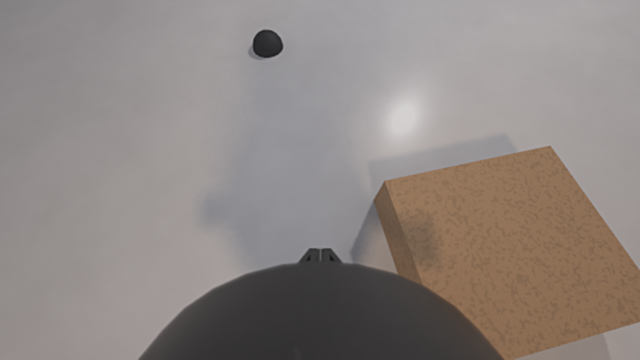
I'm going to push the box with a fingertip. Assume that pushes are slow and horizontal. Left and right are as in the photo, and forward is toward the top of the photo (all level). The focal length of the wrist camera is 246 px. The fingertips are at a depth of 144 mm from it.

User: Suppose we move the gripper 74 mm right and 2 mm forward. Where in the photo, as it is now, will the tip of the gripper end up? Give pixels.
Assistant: (445, 250)

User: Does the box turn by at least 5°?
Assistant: No.
